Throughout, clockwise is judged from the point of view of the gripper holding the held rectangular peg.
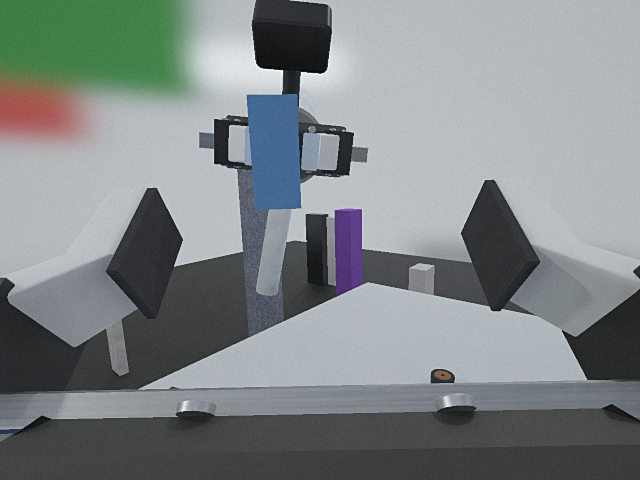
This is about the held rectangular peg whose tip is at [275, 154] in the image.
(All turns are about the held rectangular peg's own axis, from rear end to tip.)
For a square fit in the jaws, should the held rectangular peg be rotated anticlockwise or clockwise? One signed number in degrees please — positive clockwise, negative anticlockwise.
-6.3
